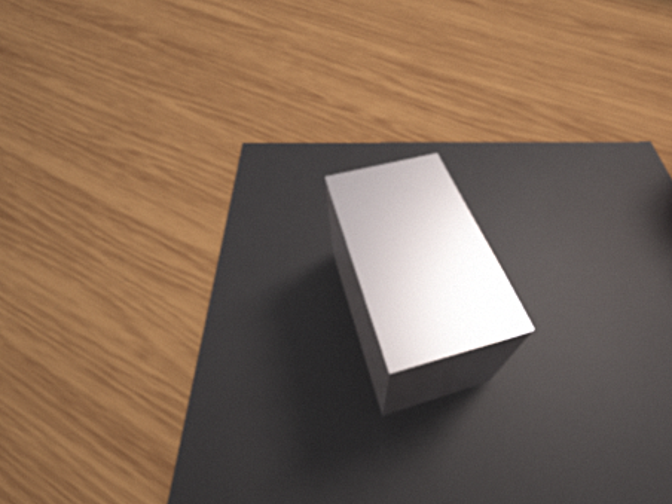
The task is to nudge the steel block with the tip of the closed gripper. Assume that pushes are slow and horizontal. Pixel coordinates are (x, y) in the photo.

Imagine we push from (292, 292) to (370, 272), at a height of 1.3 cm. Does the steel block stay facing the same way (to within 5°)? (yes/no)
no
